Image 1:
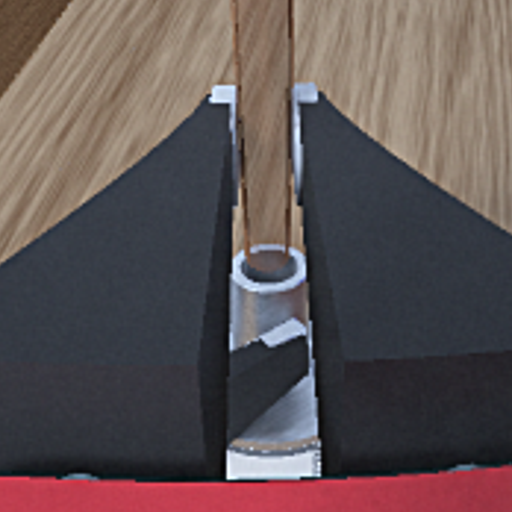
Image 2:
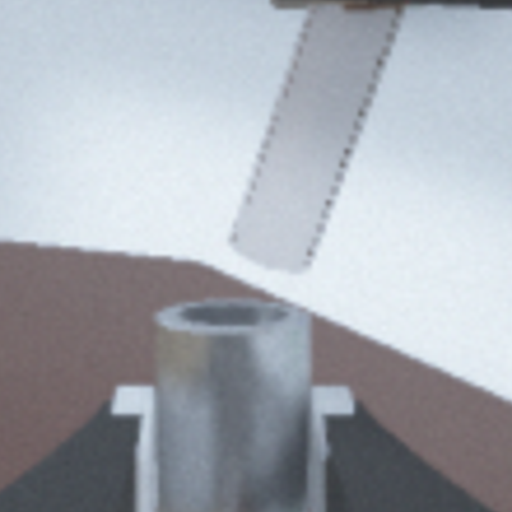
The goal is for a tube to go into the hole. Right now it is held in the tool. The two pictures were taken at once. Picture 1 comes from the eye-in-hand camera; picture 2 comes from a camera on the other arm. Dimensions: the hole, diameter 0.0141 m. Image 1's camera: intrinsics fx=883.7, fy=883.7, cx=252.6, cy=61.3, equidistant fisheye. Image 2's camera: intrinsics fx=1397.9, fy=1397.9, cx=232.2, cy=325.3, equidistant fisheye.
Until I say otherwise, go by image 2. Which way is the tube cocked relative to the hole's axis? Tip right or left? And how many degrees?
18° left
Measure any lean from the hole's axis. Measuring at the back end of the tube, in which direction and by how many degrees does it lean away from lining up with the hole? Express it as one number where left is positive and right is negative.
-18°
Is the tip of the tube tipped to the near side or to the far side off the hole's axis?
far side
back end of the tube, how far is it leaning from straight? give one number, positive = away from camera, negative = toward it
-12°
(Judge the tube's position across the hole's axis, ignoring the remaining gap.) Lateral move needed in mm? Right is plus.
-5 mm
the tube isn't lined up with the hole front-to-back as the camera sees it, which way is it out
forward, toward the camera
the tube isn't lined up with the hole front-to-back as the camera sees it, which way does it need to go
back, away from the camera
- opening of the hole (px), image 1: (269, 266)
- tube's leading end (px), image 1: (267, 252)
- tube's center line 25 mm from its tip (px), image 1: (266, 188)
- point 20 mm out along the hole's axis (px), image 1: (267, 197)
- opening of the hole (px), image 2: (232, 314)
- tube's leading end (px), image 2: (269, 253)
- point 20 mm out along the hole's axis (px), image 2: (232, 155)
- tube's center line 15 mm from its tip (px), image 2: (309, 141)
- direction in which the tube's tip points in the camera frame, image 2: [-0.31, 0.87, 0.39]
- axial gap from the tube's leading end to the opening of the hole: 8 mm
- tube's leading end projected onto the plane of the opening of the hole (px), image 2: (269, 319)
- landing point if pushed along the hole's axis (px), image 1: (268, 280)
